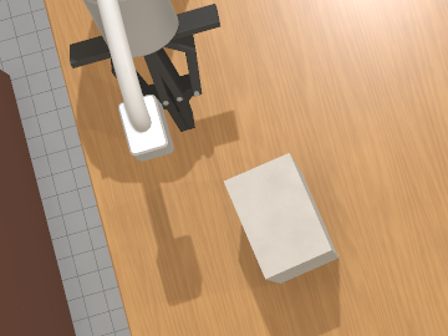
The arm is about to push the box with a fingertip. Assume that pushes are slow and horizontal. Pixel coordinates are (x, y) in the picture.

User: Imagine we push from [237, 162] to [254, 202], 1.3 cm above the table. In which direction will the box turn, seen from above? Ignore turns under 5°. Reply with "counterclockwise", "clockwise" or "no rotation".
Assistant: counterclockwise
